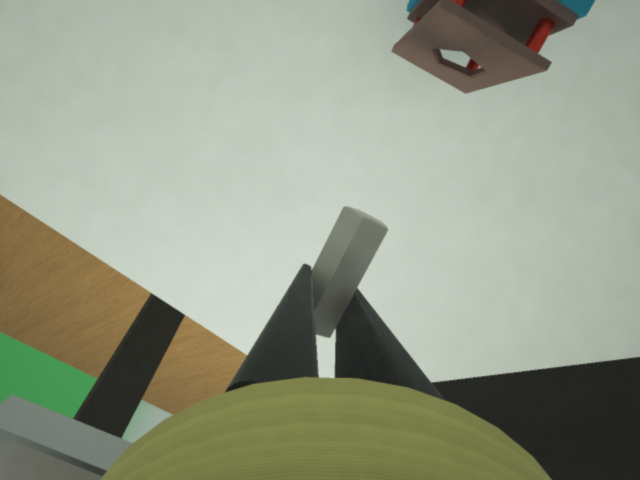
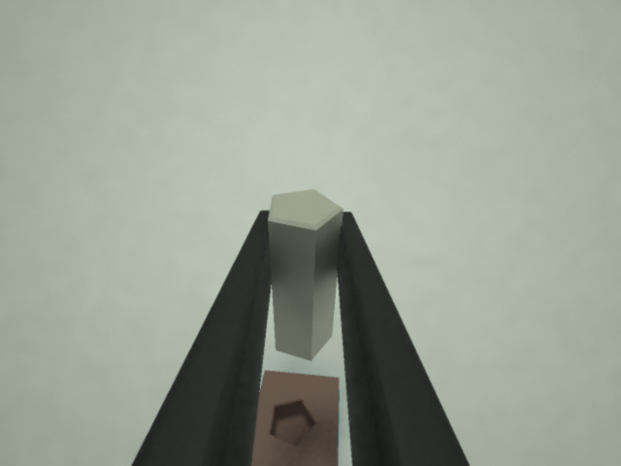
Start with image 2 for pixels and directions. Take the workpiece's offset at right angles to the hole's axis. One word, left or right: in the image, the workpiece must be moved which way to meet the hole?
left
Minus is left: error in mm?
4.3 mm
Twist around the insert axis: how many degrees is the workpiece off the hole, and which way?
5°, counterclockwise
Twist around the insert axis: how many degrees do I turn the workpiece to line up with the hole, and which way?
5°, clockwise
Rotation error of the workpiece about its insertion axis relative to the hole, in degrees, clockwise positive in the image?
-5
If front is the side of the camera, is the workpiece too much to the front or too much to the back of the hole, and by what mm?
Too much to the front, 4.4 mm.
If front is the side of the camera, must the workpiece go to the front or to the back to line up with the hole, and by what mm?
To the back, 4.4 mm.
